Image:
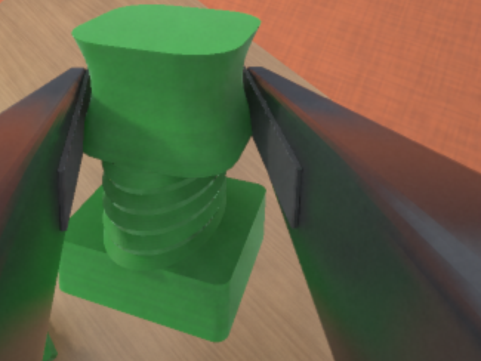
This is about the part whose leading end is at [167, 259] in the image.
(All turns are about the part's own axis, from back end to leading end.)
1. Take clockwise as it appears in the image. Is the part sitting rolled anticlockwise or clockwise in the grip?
Clockwise
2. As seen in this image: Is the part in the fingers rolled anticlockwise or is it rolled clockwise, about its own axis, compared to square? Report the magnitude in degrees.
Clockwise, 24°
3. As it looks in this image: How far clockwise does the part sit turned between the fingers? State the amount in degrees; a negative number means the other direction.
24
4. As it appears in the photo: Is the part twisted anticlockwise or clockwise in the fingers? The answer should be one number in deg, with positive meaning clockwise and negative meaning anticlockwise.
24
